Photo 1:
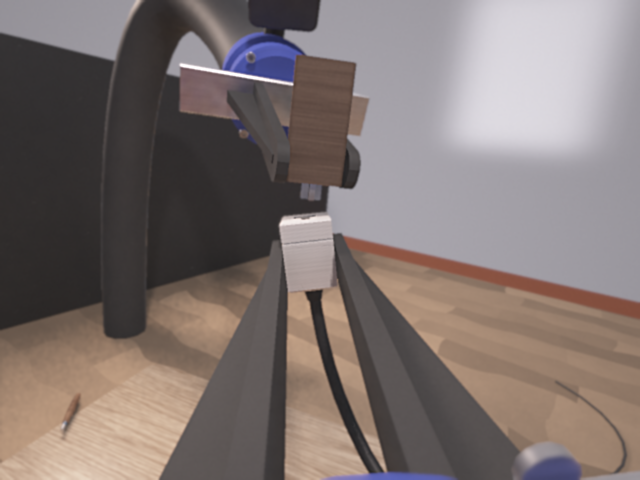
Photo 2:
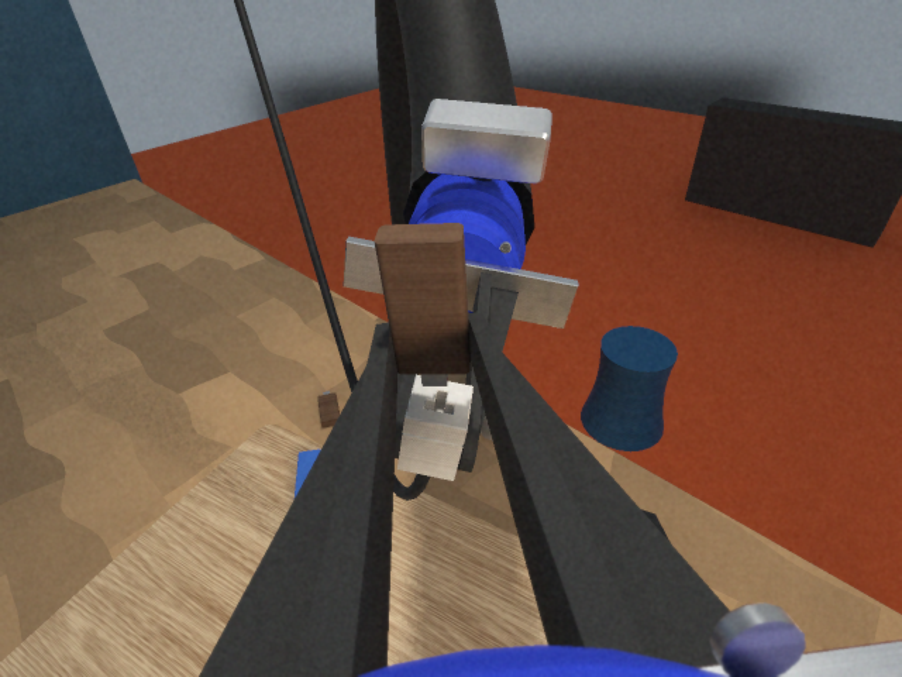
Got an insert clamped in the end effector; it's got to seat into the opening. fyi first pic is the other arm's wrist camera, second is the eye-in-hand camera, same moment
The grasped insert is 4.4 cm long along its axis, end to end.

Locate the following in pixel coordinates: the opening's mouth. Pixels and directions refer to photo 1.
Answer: [305, 217]
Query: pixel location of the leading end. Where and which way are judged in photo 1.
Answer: [310, 199]
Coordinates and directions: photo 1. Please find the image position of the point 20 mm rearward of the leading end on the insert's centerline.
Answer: [317, 138]
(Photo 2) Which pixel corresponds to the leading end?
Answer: [435, 377]
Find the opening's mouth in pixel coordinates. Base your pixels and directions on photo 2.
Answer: [440, 400]
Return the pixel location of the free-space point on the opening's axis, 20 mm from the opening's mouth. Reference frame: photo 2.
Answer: [452, 346]
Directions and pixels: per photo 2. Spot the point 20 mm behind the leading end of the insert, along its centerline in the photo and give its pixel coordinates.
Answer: [429, 319]
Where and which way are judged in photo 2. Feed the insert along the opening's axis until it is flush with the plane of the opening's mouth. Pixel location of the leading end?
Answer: [432, 394]
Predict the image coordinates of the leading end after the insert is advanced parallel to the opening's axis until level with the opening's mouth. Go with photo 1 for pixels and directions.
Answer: [312, 217]
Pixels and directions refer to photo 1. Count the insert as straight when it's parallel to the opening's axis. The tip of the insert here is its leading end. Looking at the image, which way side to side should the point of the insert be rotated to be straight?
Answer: Right
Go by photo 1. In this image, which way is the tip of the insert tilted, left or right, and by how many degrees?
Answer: Left, 12.6 degrees
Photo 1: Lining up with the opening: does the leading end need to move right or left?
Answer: Left
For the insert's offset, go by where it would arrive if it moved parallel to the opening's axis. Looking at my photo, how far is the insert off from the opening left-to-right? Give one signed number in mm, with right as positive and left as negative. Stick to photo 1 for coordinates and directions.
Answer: +2 mm
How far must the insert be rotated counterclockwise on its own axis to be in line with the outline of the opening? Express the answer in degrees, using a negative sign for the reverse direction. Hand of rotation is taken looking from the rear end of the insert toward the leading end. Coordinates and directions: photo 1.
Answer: -3.5
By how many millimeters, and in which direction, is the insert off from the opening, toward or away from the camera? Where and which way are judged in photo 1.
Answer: 2 mm toward the camera
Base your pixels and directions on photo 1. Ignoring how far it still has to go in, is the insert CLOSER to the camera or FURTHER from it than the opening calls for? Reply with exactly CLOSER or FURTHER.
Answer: CLOSER
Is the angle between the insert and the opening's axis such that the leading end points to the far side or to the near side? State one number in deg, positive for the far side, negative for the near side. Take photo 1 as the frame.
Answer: -0.6
